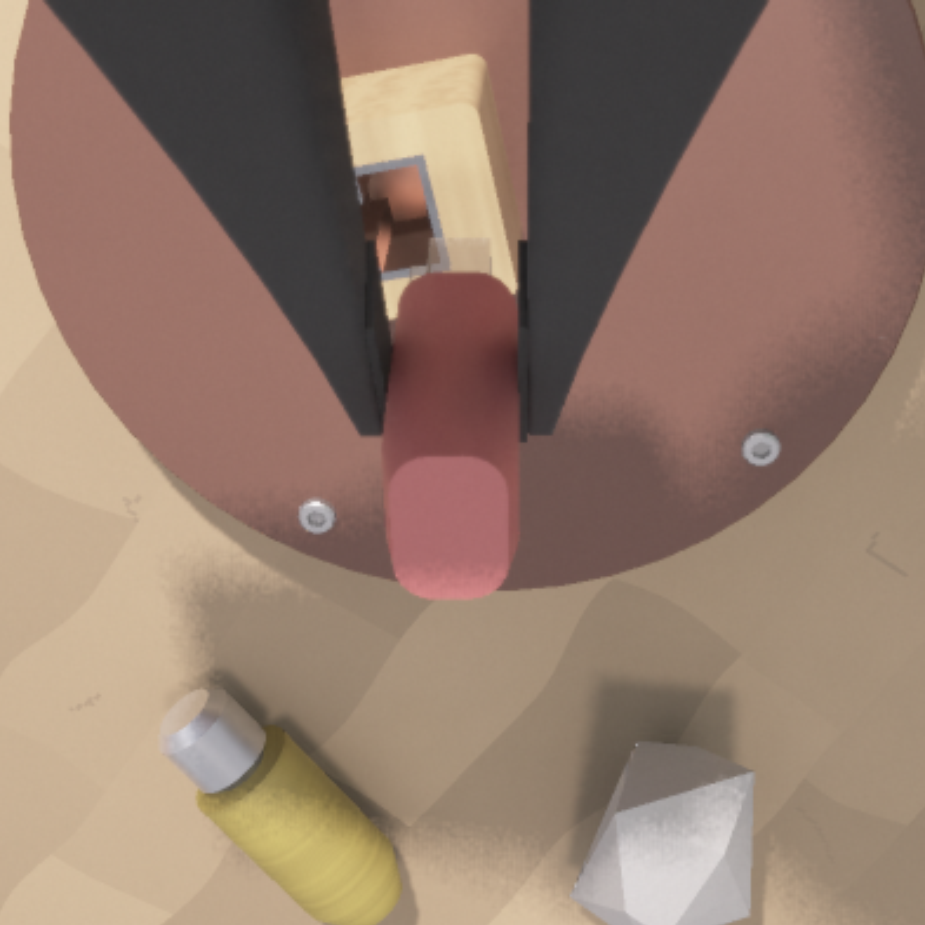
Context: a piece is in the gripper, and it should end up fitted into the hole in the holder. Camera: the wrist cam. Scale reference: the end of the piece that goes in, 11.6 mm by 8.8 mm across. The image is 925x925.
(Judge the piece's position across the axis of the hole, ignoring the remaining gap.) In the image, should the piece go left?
Yes
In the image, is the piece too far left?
No
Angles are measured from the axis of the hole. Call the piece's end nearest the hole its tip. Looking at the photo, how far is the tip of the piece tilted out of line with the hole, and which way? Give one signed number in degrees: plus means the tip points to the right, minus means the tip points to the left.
-2°
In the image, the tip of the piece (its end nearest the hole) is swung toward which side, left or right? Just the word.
left
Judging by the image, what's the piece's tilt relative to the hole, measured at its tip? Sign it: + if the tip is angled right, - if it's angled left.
-2°
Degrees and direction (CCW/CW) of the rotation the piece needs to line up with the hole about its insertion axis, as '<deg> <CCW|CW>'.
11 CCW
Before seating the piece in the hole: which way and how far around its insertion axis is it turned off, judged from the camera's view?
clockwise 11°
